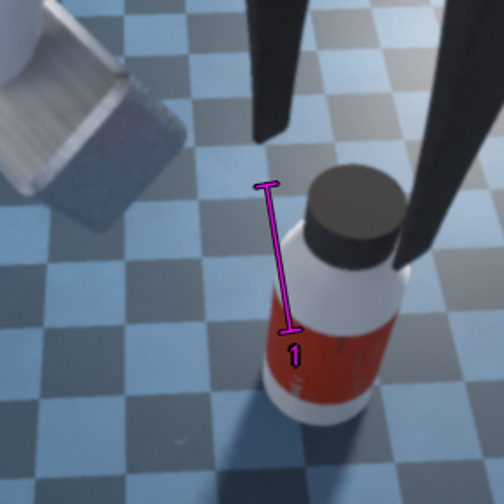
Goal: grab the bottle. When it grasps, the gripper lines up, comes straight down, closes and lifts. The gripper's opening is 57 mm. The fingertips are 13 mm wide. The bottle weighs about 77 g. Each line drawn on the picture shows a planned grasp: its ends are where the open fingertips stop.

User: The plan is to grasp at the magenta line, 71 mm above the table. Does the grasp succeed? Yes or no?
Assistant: No
